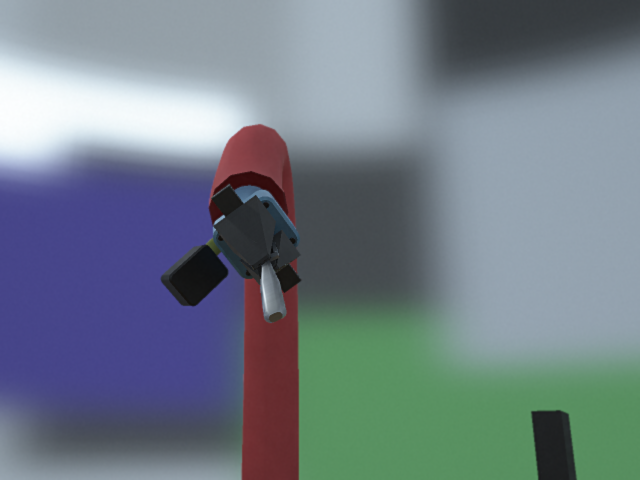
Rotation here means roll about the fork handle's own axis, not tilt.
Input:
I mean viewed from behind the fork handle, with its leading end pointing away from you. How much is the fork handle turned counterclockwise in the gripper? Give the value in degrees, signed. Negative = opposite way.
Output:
12
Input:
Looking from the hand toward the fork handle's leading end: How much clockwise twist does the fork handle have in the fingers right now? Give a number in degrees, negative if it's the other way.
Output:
-12
